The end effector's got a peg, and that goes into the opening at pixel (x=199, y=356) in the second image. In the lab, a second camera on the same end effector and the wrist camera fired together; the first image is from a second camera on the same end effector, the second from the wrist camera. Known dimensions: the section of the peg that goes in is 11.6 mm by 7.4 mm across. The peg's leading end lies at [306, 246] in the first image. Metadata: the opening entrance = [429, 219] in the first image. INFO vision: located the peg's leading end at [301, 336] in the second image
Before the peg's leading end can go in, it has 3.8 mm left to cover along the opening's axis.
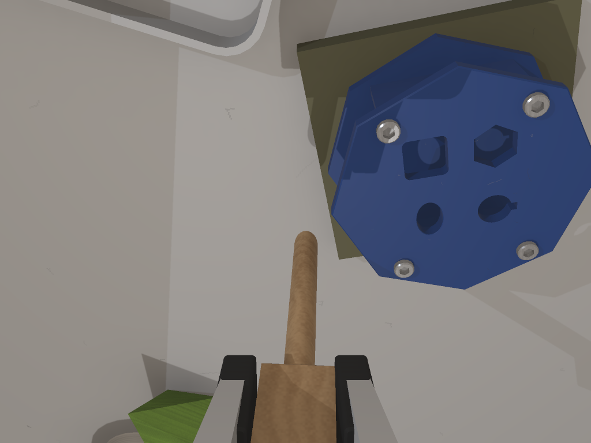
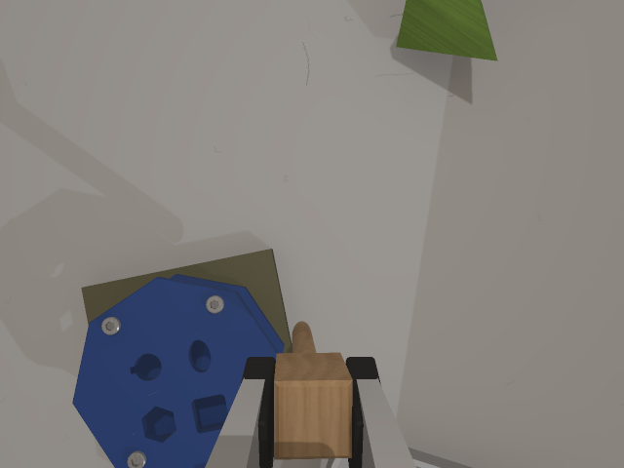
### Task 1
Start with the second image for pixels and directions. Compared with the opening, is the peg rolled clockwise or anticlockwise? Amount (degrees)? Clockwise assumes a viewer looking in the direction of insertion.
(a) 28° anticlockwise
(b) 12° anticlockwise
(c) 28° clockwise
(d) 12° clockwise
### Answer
d
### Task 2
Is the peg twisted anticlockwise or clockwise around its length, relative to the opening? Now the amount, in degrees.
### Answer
clockwise, 12°
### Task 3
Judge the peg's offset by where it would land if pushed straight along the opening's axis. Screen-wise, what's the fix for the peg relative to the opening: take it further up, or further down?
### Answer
Take it further down on the screen.
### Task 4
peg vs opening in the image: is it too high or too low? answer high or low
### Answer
high
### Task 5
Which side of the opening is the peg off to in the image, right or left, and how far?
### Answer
Right, 38.8 mm
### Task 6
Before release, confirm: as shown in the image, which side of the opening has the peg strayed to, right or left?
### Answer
Right
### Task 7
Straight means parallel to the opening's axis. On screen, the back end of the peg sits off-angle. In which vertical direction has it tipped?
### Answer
Down
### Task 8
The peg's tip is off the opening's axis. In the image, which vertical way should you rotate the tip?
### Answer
Down
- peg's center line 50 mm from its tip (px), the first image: [299, 367]
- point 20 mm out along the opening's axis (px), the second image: [186, 369]
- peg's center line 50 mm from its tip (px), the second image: [307, 377]
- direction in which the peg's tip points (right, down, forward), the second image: [-0.05, -0.01, 1.00]
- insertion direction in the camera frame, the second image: [-0.01, 0.04, 1.00]
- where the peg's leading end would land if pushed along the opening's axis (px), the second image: [301, 335]
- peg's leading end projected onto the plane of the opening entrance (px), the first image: [305, 238]
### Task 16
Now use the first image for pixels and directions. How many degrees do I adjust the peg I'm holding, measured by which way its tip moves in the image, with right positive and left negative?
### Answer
-2°
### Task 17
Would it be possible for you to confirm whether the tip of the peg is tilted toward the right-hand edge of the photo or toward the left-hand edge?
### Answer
It is tilted toward the right-hand edge.
